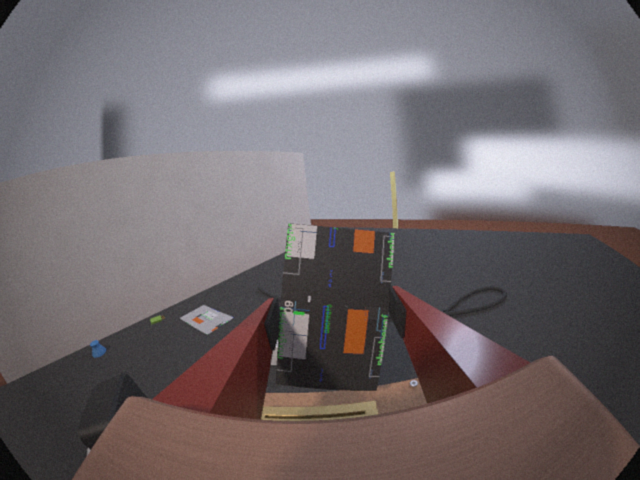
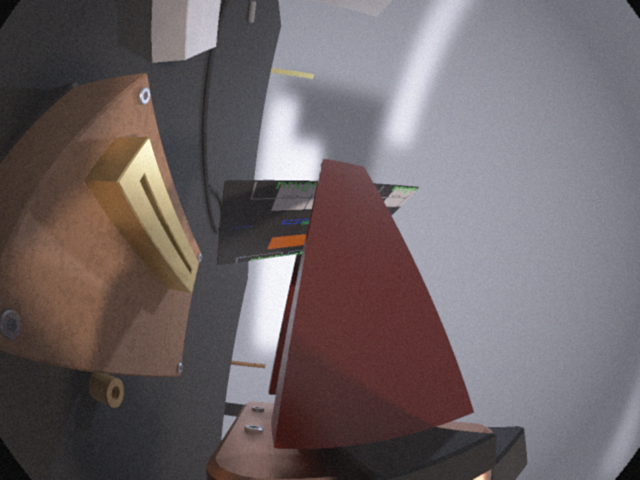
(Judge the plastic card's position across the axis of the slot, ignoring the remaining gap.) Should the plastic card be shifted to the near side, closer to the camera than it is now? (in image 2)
Yes

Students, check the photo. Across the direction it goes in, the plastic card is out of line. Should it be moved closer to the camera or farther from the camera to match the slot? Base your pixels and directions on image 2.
Closer

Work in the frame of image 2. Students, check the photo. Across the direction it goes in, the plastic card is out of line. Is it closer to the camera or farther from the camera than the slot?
Farther

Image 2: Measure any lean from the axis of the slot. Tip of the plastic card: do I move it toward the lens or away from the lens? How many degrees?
Away from the lens, 20°

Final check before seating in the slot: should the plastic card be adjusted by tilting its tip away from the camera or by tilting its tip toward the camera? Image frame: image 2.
It should be adjusted by tilting its tip 20° away from the camera.

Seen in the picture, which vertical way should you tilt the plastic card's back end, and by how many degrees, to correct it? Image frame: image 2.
Down, 12°

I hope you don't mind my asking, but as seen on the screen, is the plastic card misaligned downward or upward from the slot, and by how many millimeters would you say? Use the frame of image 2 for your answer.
Upward, 3.6 mm

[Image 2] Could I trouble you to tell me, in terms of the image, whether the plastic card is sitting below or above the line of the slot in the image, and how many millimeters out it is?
Above, 3.6 mm
